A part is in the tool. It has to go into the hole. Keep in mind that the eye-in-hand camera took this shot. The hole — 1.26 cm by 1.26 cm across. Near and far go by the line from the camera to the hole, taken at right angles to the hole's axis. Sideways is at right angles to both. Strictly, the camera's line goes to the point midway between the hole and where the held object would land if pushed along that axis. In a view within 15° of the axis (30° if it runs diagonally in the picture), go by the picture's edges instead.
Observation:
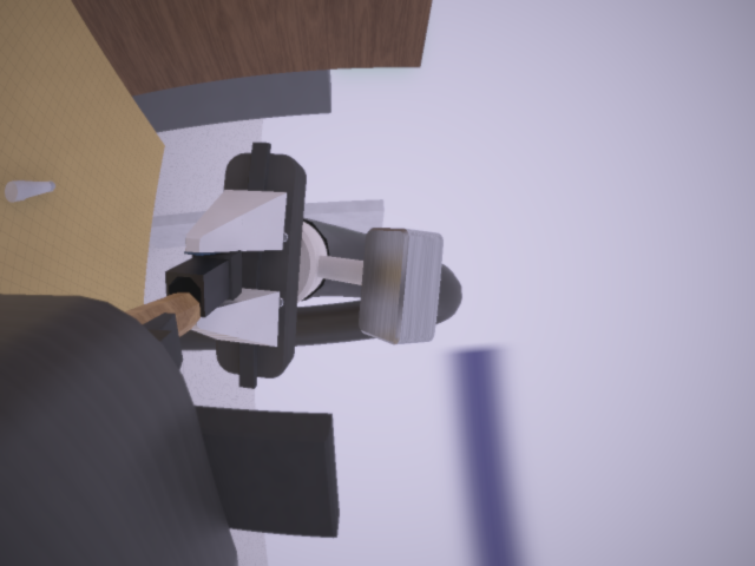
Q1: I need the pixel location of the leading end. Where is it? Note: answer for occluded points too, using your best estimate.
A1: [184, 310]
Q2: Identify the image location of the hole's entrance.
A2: [184, 294]
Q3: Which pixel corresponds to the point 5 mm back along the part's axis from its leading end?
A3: [179, 313]
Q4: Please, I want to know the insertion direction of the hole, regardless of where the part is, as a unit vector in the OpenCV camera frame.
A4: [0.02, -0.26, 0.96]
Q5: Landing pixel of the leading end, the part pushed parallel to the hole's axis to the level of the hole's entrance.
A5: [185, 309]
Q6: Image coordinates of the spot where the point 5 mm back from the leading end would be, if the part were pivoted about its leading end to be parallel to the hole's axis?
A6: [177, 315]
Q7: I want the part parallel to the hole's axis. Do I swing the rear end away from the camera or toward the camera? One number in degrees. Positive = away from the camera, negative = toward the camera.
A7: 12
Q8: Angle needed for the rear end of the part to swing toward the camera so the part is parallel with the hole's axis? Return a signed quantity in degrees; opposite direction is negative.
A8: -12
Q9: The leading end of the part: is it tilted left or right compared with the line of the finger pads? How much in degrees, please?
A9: Left, 8°
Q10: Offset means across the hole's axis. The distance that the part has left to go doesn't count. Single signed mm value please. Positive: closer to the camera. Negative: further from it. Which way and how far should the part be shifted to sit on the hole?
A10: 3
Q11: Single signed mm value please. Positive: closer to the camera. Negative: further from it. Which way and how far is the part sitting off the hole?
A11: -3
